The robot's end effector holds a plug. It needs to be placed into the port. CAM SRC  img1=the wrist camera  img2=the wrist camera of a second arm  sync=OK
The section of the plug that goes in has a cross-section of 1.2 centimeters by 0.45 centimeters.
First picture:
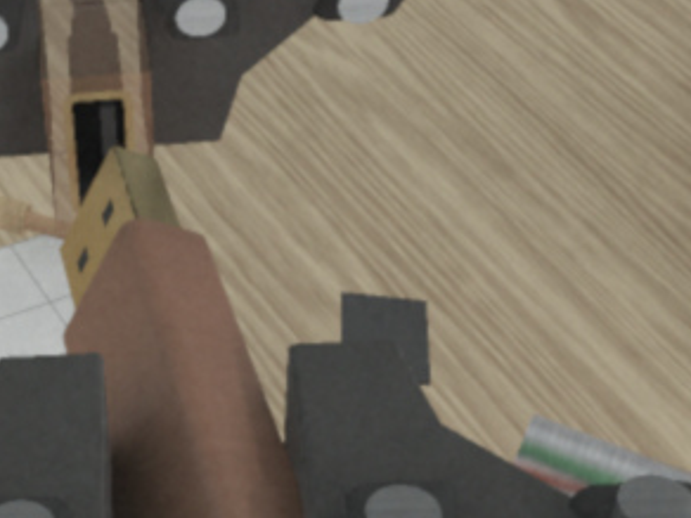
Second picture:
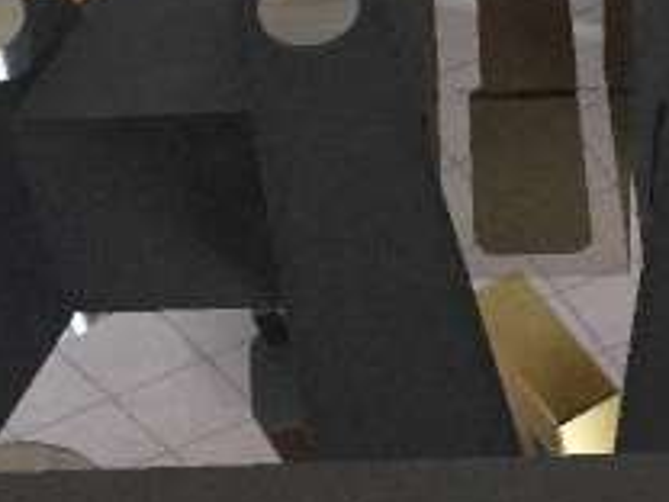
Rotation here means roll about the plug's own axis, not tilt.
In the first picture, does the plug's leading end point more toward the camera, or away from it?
Away
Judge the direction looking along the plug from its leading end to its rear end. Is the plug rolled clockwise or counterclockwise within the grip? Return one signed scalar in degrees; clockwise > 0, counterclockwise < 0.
-28
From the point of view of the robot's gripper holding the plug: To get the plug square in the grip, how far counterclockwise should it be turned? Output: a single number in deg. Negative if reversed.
28
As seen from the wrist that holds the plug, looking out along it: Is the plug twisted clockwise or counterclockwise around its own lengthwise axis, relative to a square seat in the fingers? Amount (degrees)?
28° clockwise
